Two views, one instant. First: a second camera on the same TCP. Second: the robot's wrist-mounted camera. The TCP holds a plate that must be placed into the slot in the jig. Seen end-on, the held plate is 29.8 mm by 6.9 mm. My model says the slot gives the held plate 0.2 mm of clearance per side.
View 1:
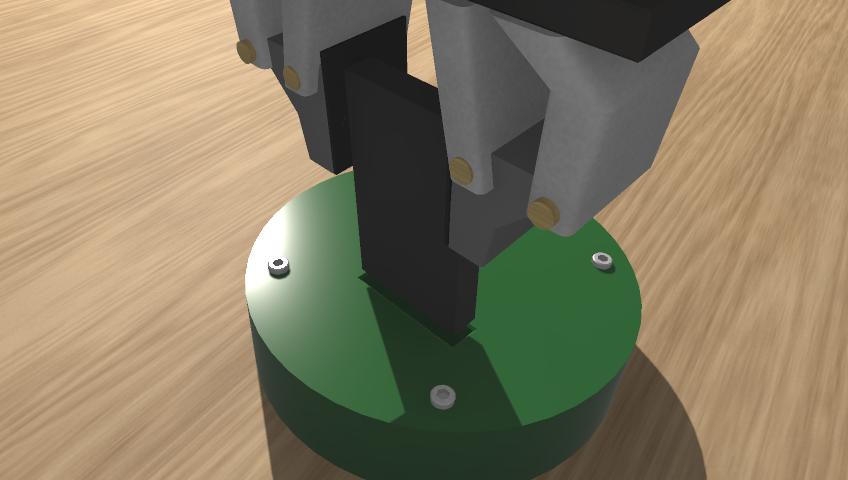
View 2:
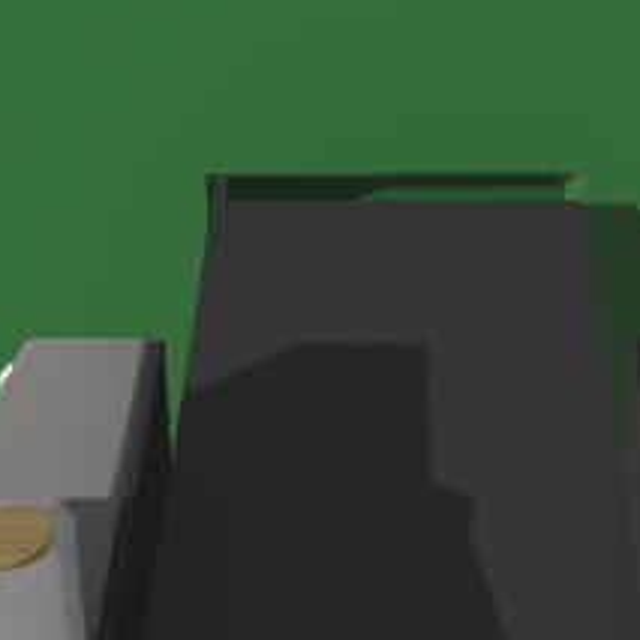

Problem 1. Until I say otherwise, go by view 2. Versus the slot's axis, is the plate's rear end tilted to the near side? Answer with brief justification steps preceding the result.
Leading end at (396, 233)
30 mm back along its center line: (396, 488)
If it were straight, that would be at (398, 456)
The difference has a component of 33.9 px to the far side
At about 12.43 px/mm, that's 33.9 / 12.43 = 2.7 mm
Its rear end leans asin(2.7 / 30) = 5° that way, so its leading end points to the near side
=> No
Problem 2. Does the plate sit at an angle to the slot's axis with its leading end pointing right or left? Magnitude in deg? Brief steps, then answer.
Leading end at (396, 233)
30 mm back along its center line: (396, 488)
If it were straight, that would be at (398, 456)
The difference has a component of 1.6 px left
At about 14.88 px/mm, that's 1.6 / 14.88 = 0.1 mm
Its rear end leans asin(0.1 / 30) = 0° that way
=> 0 degrees
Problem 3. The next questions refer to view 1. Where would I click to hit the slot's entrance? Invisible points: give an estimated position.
(415, 302)
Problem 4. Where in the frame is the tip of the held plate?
(416, 293)
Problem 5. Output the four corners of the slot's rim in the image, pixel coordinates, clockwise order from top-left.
(360, 277), (382, 264), (473, 329), (452, 345)
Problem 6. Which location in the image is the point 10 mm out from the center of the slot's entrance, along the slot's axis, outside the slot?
(417, 271)
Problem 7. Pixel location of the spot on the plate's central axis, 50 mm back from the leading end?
(414, 105)
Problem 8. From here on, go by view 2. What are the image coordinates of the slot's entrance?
(395, 217)
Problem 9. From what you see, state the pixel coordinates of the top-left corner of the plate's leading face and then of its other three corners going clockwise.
(212, 198), (580, 198), (577, 268), (215, 268)
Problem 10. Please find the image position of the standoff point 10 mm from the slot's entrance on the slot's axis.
(396, 280)
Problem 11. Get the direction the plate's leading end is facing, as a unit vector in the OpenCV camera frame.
[0.00, -0.43, 0.90]
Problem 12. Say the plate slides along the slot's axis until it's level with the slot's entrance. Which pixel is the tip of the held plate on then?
(396, 216)
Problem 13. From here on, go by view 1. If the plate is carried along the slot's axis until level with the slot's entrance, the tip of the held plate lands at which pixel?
(415, 302)
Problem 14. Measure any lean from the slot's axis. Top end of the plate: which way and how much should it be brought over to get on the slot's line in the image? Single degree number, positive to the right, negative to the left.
4°
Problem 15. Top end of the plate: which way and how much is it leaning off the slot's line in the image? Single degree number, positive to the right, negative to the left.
-4°
